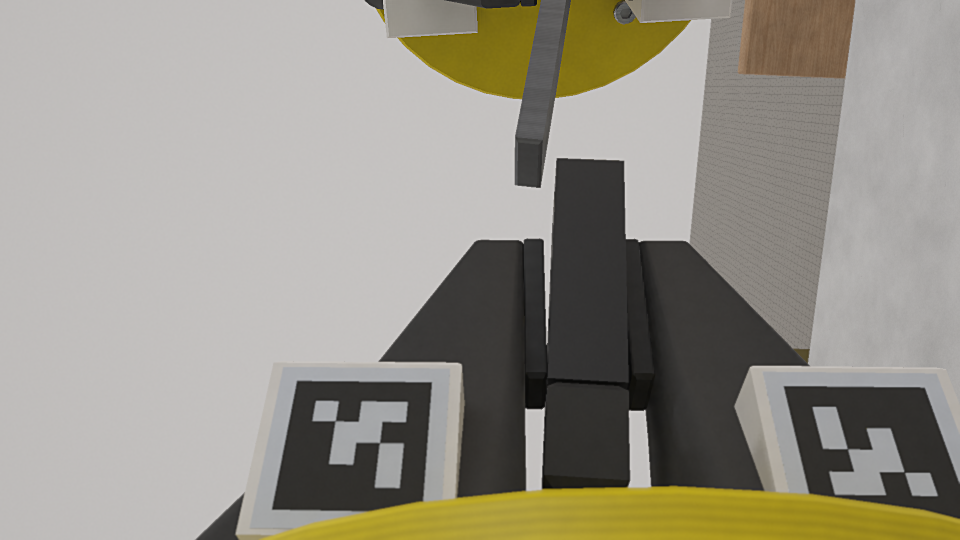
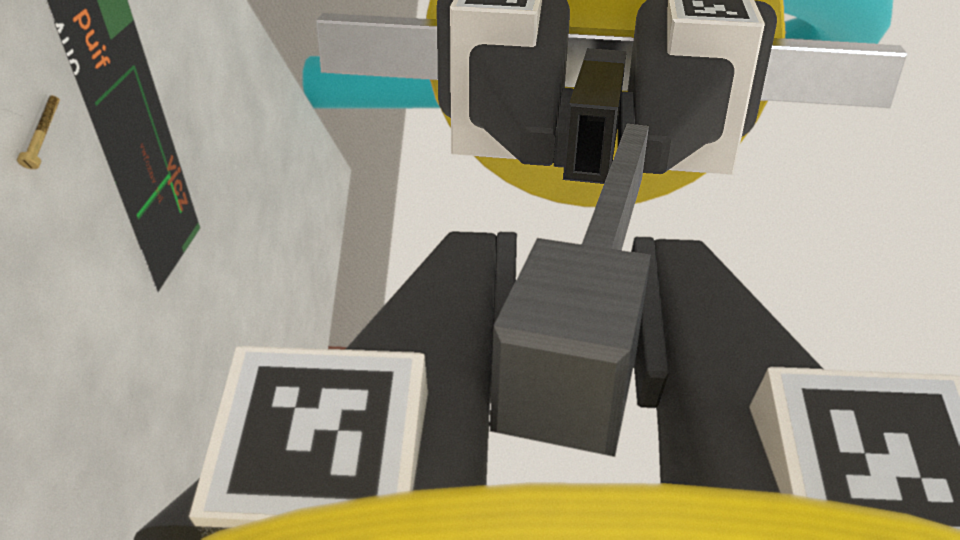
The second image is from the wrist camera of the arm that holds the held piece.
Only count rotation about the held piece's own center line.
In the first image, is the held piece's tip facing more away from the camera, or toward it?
Toward

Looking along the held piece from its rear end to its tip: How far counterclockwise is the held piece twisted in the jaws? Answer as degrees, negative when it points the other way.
-1

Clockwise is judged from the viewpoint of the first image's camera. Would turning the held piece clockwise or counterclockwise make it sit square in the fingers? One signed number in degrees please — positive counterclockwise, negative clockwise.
-1
